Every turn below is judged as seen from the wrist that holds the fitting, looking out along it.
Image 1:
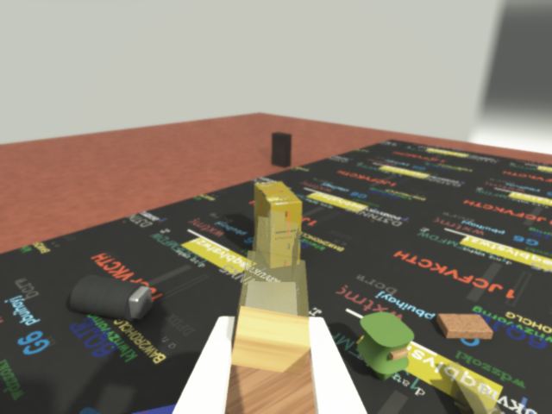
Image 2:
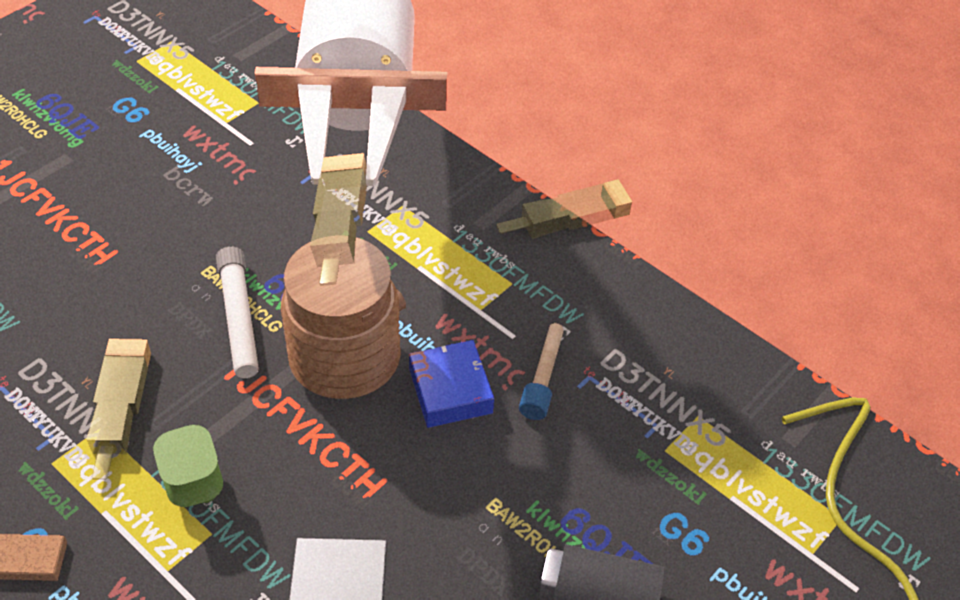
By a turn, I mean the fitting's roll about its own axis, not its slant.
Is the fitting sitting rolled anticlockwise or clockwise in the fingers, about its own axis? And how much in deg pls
clockwise, 11°

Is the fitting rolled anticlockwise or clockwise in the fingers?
clockwise
